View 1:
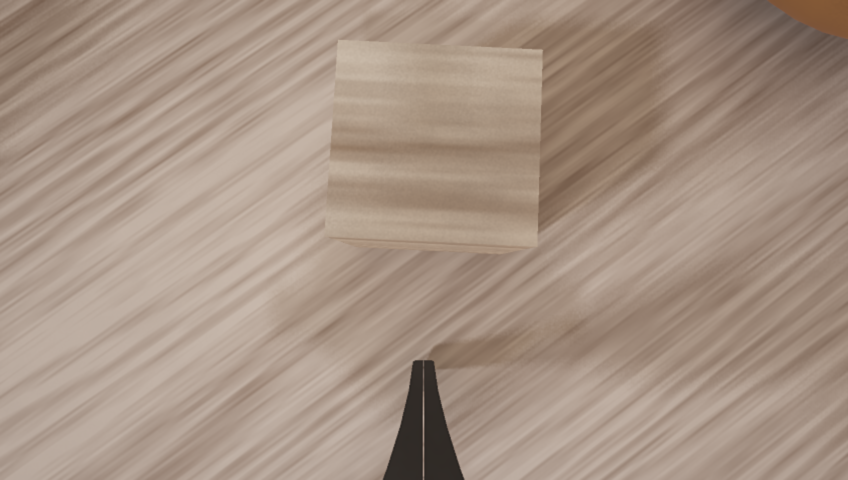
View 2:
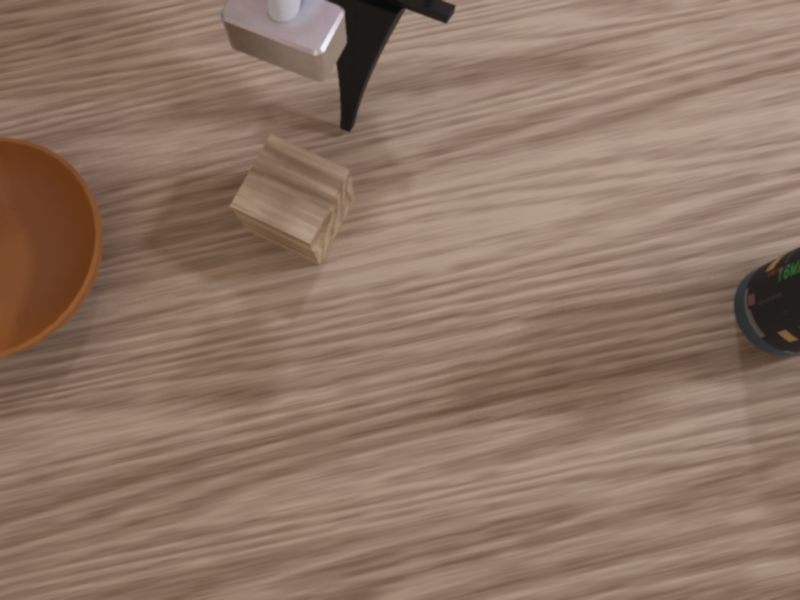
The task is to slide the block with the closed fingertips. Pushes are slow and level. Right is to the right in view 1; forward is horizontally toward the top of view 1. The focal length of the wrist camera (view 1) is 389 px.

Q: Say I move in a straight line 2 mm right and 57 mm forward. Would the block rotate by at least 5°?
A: No.

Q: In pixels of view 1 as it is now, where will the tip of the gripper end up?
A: (428, 219)

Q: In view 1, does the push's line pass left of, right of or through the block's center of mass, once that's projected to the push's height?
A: Through it
